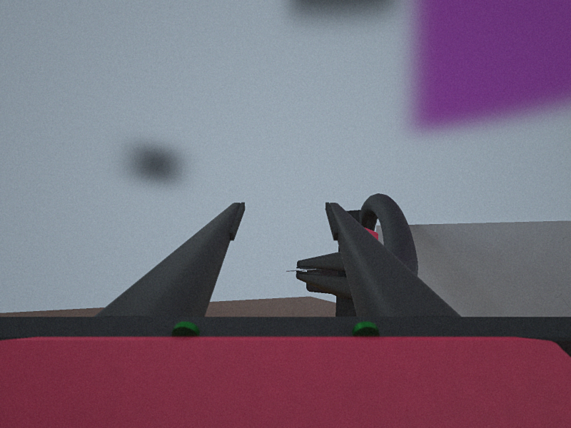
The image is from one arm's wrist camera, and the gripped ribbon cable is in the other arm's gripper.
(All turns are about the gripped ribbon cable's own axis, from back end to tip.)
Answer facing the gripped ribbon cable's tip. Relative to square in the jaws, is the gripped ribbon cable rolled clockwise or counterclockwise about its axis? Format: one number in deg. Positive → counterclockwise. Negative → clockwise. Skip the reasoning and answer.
+9
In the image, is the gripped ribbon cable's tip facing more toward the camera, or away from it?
Toward
